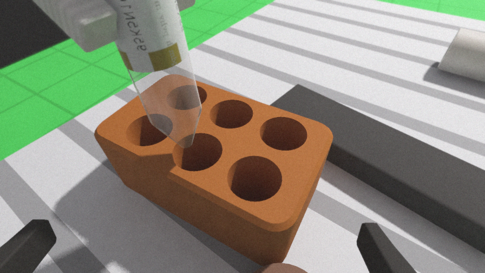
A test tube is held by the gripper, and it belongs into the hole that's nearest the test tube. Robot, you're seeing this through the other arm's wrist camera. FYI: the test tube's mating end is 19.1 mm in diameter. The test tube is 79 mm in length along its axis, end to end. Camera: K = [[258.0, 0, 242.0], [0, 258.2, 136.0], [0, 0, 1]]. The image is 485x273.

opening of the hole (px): (197, 150)
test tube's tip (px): (186, 143)
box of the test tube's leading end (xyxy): [180, 139, 192, 148]
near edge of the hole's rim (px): (202, 170)
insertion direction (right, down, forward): [0.02, 0.69, 0.72]
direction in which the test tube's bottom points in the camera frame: [0.08, 0.70, 0.71]
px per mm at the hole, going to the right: 2.4
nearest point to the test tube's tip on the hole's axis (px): (195, 142)
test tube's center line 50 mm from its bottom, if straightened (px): (153, 19)
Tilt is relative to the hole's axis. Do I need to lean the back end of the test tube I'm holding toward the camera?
Yes.
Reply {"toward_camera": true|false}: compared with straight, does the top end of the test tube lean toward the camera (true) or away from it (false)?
{"toward_camera": false}
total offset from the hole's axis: 3.7 mm
